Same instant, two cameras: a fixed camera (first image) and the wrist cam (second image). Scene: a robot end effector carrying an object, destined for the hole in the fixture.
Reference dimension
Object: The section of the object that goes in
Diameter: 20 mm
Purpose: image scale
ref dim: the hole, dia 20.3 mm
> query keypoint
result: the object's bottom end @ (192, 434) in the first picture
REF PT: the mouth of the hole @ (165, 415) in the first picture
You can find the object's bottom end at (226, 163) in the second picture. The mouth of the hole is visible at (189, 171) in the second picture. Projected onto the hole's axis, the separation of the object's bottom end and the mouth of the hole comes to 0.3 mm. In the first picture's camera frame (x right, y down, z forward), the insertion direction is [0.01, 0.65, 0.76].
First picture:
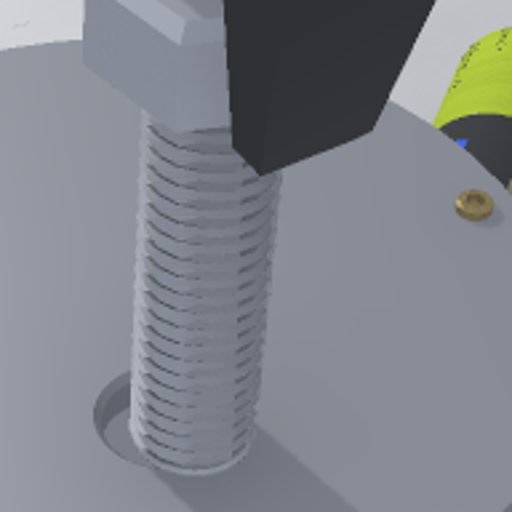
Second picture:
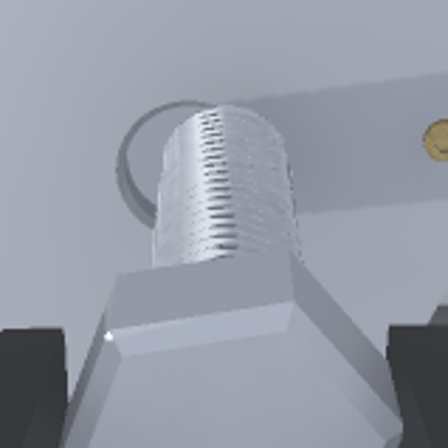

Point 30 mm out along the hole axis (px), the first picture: (173, 275)
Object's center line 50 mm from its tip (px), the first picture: (209, 187)
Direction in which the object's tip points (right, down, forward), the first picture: [0.01, 0.65, 0.76]
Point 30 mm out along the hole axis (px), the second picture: (185, 247)
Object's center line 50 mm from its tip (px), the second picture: (227, 300)
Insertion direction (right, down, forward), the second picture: [-0.04, -0.40, 0.92]
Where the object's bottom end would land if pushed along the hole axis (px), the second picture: (226, 163)
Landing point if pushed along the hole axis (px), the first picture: (192, 435)
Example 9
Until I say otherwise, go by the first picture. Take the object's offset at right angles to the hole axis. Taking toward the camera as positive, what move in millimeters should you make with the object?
-3.9 mm
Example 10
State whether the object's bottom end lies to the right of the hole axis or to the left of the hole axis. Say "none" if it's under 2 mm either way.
Right
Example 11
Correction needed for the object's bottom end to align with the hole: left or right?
Left
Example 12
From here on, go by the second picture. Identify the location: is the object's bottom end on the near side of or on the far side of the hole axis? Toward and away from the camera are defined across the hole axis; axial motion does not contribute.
Near side
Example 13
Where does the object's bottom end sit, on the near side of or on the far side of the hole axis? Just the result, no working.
Near side
